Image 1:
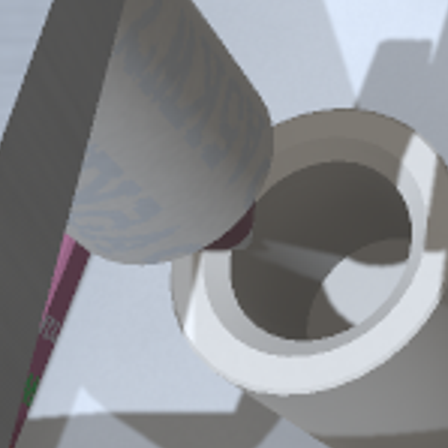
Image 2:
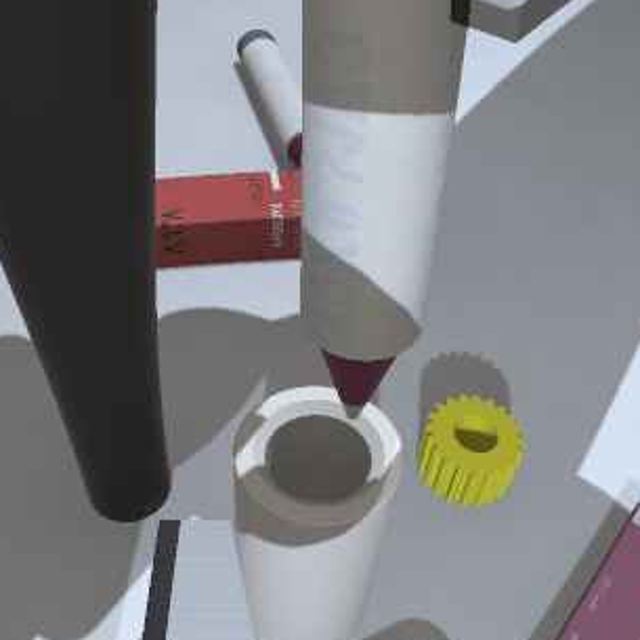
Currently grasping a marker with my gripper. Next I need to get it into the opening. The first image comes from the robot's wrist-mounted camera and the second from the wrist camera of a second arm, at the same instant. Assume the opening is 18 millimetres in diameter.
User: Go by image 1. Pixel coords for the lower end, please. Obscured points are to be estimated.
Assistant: x=242, y=240

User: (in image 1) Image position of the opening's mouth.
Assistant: x=316, y=242

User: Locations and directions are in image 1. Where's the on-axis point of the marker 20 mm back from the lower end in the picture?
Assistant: x=172, y=166

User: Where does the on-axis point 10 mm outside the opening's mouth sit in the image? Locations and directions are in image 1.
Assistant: x=285, y=209

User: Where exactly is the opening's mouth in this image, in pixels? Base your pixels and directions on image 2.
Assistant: x=319, y=450

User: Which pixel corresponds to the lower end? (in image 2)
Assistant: x=352, y=415

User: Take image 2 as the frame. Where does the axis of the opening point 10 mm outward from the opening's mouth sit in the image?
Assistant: x=323, y=412

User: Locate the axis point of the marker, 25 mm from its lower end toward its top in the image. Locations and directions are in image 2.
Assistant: x=363, y=296

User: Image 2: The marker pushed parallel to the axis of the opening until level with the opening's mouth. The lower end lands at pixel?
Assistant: x=346, y=450

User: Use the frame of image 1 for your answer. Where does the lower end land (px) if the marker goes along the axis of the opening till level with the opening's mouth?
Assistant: x=272, y=268

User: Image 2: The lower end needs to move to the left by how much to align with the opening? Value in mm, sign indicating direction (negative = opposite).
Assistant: 4.5

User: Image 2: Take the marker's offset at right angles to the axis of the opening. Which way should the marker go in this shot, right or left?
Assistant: It should go left.

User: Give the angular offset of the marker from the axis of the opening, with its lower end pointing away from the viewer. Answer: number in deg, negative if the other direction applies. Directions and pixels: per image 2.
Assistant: -0.9

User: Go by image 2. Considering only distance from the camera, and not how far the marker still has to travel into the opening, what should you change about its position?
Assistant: Move it closer to the camera

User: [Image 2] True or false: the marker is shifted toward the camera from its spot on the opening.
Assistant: False

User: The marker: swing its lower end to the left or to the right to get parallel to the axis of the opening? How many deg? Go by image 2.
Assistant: left, 2.3 degrees

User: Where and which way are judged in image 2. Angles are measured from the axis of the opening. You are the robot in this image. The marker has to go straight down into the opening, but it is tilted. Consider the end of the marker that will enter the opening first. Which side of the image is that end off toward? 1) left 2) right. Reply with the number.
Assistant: 2

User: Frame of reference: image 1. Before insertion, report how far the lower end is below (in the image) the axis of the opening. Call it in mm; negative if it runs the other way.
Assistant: 2.6

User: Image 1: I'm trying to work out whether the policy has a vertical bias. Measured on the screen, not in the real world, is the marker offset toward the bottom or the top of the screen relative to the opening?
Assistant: Bottom
